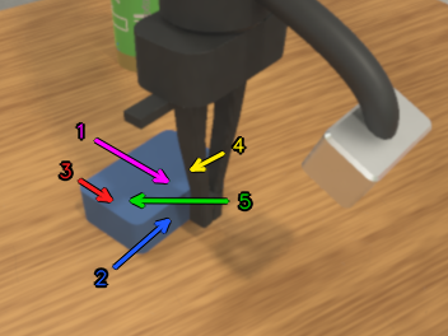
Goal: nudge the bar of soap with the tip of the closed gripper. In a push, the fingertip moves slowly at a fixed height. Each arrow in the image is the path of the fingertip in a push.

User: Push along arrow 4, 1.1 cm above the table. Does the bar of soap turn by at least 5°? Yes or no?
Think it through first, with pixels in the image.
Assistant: The push goes from [222, 153] to [192, 169].
In the image, it goes mostly left.
The center of mass is at [155, 188].
The push's line passes through the center of mass.
Pushing left, through the center of mass, slides it with almost no turn.
Answer: No
